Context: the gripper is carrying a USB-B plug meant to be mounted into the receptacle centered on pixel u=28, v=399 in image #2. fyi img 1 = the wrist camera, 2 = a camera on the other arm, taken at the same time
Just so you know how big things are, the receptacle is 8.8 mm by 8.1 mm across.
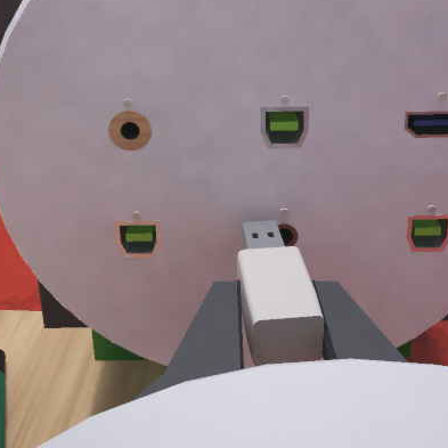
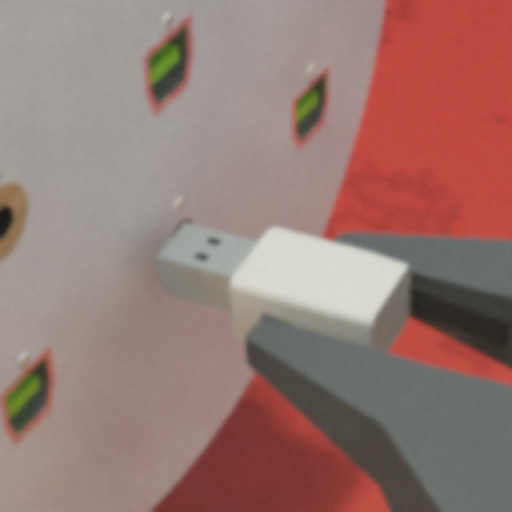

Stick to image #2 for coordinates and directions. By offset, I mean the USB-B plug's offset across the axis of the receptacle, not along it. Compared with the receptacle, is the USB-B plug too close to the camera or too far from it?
Too far
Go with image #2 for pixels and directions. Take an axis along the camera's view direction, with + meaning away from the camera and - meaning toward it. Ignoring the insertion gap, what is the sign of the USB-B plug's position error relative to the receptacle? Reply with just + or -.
+
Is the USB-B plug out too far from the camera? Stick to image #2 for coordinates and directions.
Yes
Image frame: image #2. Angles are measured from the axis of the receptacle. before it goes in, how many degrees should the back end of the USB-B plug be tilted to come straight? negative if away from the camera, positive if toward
+2°
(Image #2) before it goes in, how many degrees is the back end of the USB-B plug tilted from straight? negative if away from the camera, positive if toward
-2°
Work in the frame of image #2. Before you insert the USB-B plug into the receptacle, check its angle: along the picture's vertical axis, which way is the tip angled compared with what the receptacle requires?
Down
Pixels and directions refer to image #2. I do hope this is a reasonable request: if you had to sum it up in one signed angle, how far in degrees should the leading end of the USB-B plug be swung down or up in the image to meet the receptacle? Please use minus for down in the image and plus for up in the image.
+6°
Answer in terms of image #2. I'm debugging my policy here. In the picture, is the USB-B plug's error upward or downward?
Upward
